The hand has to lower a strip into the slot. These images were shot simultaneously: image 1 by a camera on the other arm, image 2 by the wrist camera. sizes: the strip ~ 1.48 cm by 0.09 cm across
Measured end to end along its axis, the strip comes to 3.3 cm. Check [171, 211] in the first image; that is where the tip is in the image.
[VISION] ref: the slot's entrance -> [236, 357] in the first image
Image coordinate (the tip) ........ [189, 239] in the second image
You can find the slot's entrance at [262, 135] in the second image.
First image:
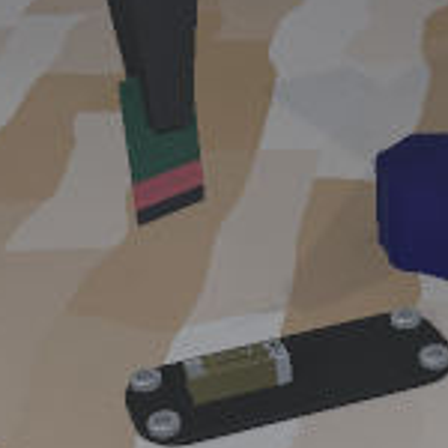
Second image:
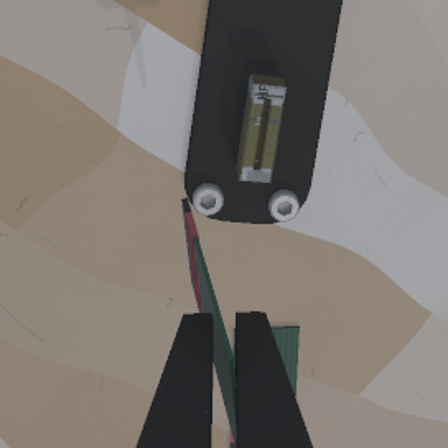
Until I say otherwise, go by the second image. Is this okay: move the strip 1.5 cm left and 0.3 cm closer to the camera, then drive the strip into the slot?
No. That move goes the wrong way. Swing the strip's tail end 9 degrees left and 4 degrees closer to the camera, pivoting on its tip. Turn it 14 degrees clockwise, as seen from its tail end. Move the strip 1.5 cm right and 0.3 cm closer to the camera. Then guide it straight in.
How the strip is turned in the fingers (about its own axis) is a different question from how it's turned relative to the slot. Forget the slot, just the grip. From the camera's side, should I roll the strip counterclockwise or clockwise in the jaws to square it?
clockwise
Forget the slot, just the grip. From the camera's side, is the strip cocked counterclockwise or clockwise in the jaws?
counterclockwise
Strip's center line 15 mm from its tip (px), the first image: [163, 149]
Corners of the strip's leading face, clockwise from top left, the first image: [137, 224], [202, 197], [205, 199], [139, 226]
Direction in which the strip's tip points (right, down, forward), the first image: [-0.01, 0.68, 0.74]
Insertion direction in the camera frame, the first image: [0.02, 0.79, 0.61]
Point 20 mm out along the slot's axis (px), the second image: [275, 181]
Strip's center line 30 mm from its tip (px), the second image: [231, 393]
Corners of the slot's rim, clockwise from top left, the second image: [264, 98], [271, 99], [260, 170], [253, 170]
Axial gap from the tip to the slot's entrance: 2.8 cm
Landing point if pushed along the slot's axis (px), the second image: [189, 161]
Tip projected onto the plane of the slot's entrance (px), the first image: [186, 331]
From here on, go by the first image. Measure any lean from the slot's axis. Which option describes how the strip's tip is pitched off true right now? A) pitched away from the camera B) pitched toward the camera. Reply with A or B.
A
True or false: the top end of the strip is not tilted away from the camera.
True
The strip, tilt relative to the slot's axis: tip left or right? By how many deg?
0 degrees
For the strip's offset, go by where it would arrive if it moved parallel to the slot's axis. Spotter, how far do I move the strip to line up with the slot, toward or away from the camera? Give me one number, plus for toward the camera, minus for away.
+12 mm
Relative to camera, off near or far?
Far
